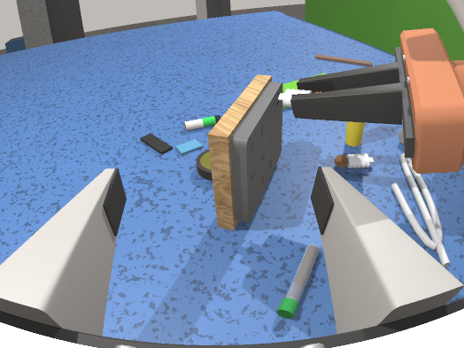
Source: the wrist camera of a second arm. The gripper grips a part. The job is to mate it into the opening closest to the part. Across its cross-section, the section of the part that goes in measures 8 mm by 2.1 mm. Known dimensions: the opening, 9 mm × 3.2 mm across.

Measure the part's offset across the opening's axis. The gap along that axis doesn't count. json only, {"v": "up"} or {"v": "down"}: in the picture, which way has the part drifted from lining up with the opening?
{"v": "up"}

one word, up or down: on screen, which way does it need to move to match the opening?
down
